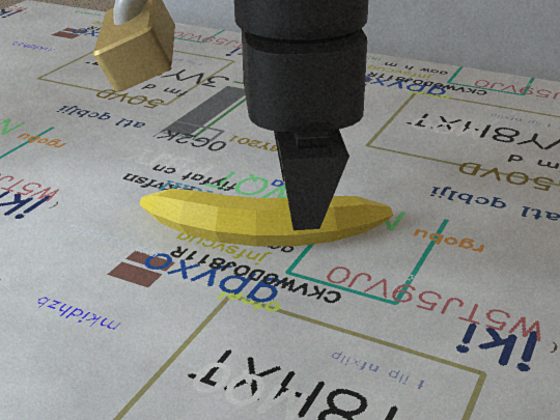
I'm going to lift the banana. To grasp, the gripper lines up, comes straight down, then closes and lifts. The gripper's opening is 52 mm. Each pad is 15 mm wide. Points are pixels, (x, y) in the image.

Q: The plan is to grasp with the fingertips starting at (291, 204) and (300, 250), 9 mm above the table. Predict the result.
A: It's held firmly, and lifts cleanly.
